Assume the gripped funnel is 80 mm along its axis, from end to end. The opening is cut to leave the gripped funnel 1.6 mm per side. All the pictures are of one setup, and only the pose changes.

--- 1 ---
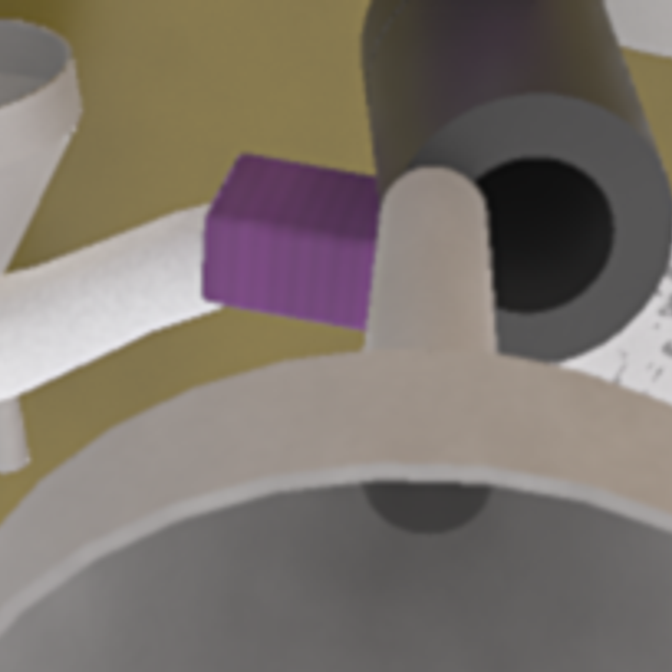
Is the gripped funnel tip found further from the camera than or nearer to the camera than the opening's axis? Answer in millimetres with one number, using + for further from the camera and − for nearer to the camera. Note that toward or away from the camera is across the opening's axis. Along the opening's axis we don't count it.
-4
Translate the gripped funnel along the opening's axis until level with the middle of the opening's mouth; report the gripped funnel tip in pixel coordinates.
(432, 214)

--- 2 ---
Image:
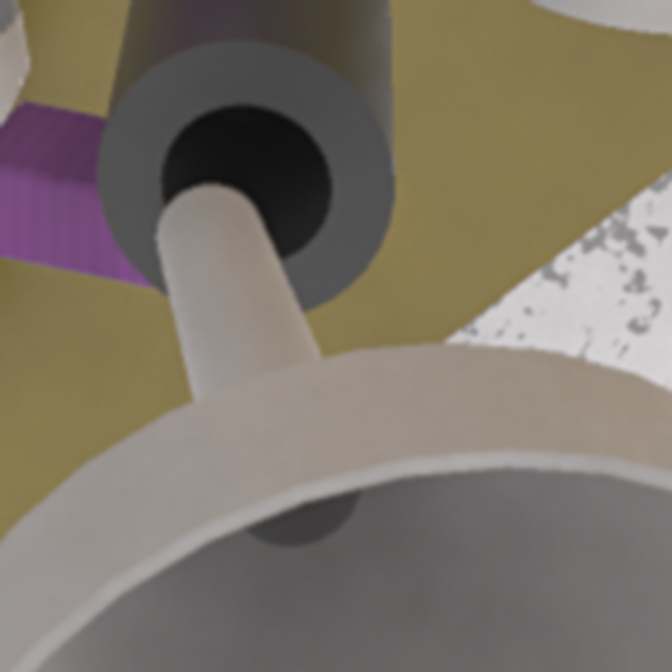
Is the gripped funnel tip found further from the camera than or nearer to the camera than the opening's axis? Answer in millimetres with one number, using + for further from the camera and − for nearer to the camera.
+3
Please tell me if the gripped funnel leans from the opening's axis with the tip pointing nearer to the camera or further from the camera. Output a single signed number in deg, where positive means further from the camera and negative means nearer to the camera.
+3
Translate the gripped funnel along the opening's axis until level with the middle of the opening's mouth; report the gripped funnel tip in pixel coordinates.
(211, 219)

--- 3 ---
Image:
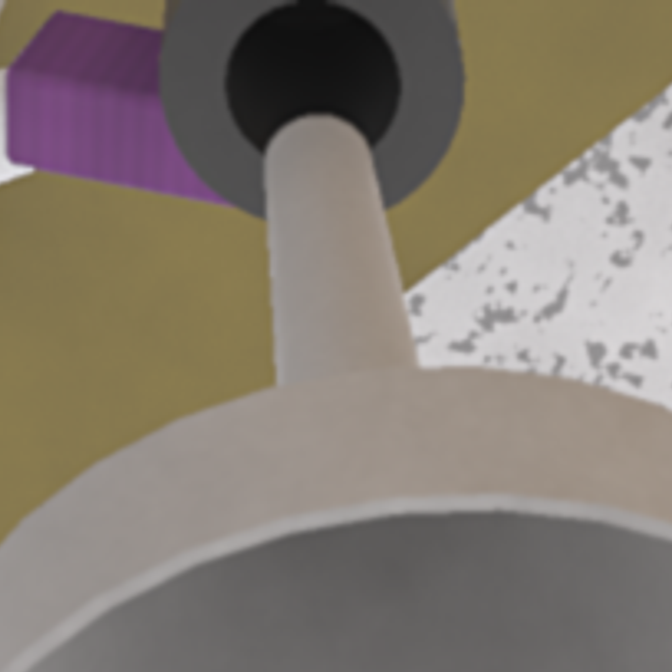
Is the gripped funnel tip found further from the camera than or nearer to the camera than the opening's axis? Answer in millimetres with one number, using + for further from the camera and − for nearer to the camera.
+5
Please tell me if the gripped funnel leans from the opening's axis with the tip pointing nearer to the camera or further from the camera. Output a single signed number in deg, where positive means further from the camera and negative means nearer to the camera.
-2
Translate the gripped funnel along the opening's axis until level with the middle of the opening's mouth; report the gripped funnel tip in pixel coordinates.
(317, 153)

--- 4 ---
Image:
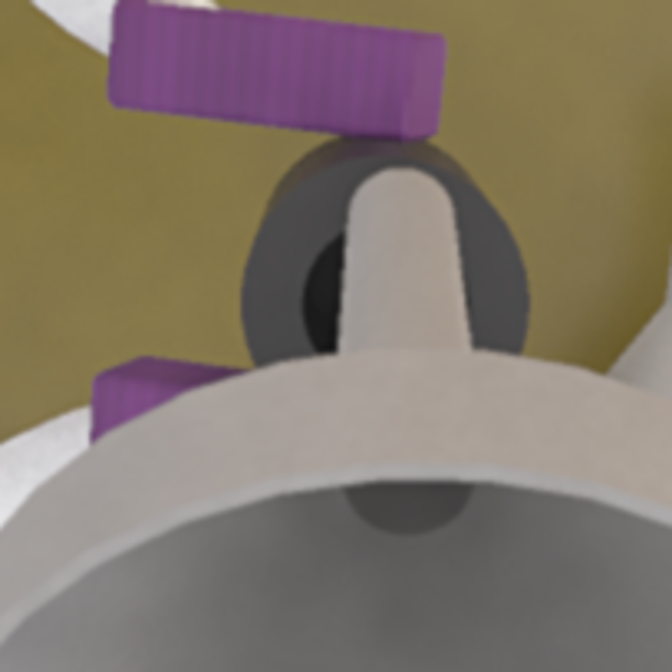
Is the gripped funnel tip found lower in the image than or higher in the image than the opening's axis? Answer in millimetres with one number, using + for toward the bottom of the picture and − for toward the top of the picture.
-7
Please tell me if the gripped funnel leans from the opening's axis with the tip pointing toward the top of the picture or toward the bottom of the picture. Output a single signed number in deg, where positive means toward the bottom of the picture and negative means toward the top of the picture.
-20
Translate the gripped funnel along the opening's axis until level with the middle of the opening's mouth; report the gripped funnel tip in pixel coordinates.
(400, 216)

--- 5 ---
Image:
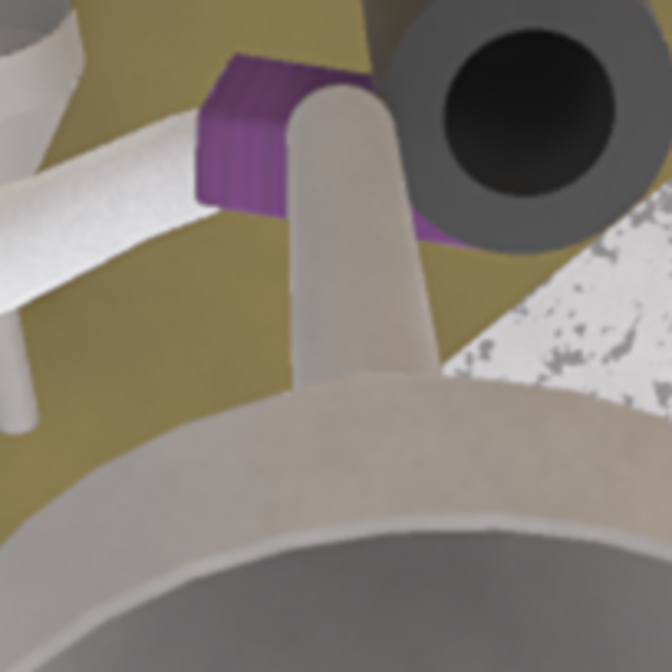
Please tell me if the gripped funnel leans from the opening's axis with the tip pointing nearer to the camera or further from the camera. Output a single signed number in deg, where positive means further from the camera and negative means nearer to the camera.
-6
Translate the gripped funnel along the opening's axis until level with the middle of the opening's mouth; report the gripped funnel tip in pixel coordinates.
(339, 127)

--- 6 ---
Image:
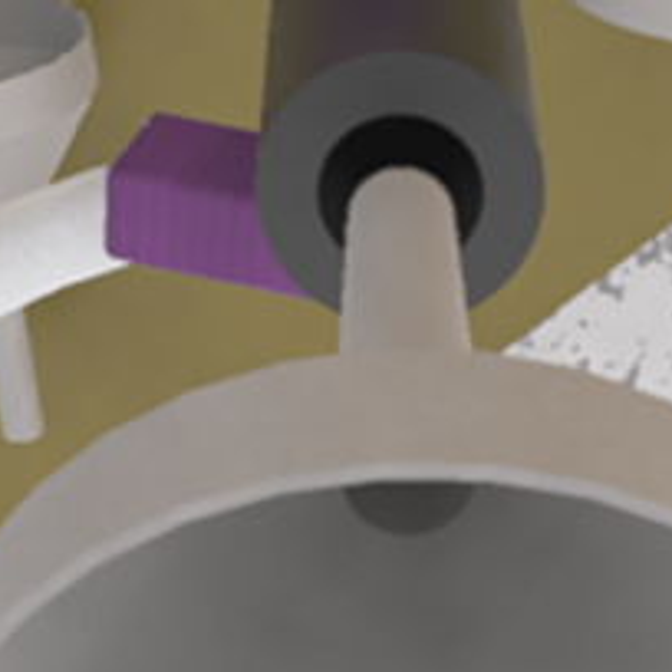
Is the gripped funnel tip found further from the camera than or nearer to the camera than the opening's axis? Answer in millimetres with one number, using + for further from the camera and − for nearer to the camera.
0
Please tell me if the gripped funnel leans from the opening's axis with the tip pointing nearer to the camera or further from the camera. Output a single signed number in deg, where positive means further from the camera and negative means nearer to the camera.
0
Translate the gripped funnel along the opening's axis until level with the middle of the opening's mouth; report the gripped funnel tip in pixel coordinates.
(400, 194)
